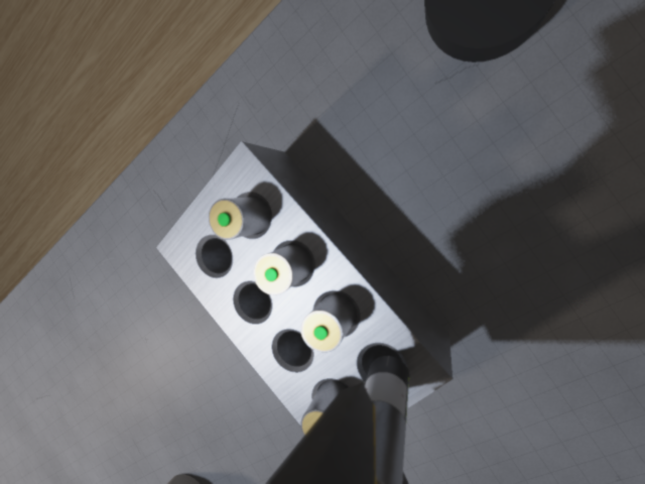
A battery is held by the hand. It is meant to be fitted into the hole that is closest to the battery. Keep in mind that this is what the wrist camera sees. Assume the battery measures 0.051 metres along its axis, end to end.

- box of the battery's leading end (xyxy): [369, 355, 409, 391]
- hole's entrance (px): (381, 366)
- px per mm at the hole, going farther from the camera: 2.5
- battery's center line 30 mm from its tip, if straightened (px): (374, 428)
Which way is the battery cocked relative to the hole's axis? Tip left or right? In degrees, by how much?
left, 3 degrees
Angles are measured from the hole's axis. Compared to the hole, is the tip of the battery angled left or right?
Left.
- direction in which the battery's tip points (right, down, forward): [0.28, -0.22, 0.93]
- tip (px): (389, 373)
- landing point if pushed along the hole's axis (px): (389, 372)
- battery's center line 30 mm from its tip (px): (378, 436)
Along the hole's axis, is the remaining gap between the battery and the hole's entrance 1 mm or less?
yes
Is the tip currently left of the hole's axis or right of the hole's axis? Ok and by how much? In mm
right, 3.3 mm
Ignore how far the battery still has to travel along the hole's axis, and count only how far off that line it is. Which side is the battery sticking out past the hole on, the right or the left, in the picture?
right
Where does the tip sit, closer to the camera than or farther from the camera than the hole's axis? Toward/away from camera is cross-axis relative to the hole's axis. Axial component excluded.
farther
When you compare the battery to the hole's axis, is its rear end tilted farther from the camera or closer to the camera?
farther
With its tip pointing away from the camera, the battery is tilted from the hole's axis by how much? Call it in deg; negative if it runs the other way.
-3
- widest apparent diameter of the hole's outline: 44 px
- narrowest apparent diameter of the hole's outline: 37 px
